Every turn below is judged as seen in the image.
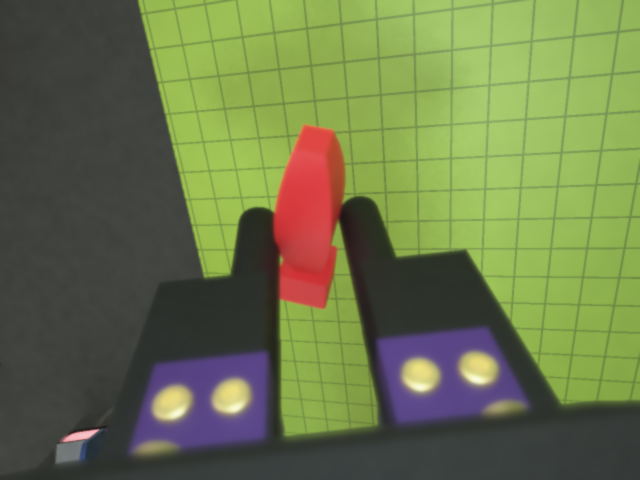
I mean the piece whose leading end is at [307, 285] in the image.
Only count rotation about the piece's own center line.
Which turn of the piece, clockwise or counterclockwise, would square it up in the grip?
counterclockwise

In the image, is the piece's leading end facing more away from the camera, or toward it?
away
